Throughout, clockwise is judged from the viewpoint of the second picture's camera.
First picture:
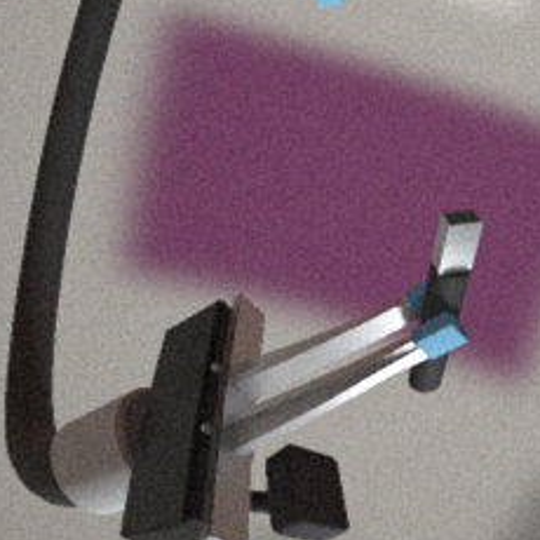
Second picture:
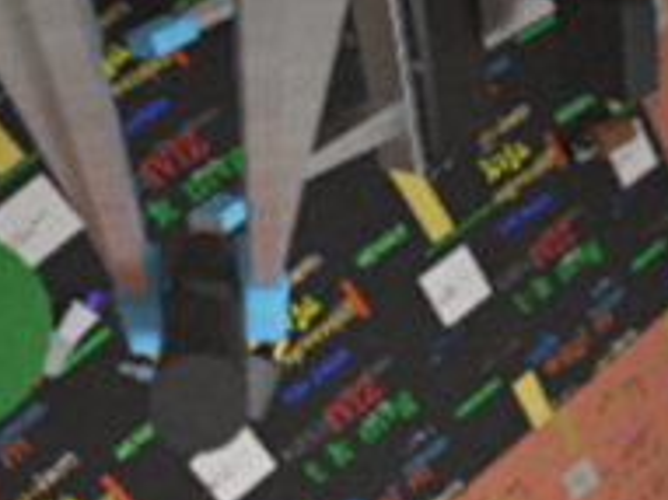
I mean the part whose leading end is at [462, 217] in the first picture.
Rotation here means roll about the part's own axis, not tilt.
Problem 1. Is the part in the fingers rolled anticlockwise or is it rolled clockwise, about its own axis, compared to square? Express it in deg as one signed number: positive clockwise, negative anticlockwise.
+13
